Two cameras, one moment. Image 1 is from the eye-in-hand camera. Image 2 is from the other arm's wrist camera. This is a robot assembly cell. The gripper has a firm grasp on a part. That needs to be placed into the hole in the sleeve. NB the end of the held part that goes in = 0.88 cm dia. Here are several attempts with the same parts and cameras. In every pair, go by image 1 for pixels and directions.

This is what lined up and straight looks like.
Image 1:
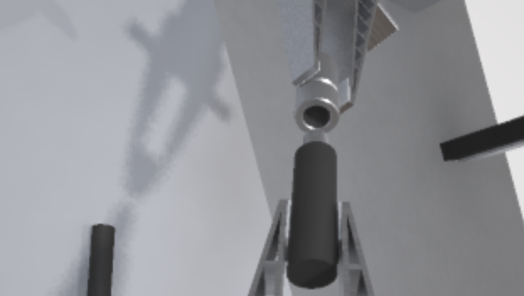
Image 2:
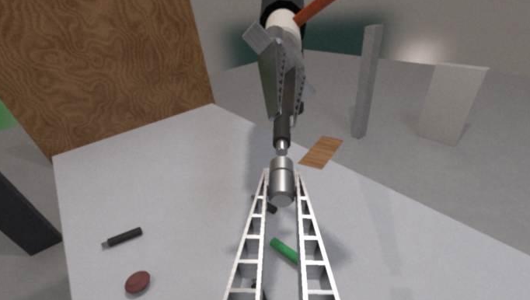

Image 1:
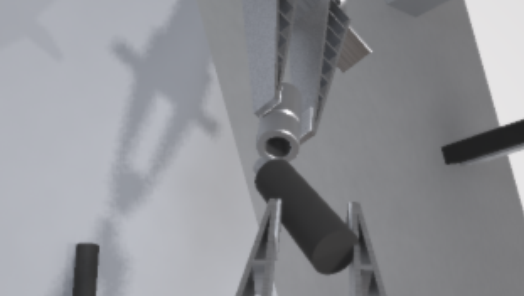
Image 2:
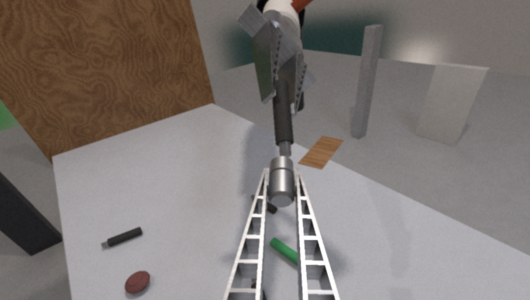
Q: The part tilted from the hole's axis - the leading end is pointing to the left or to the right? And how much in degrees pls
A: left, 22.4°
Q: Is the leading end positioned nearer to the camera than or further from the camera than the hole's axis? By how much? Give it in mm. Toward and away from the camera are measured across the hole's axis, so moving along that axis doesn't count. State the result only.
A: 0 mm
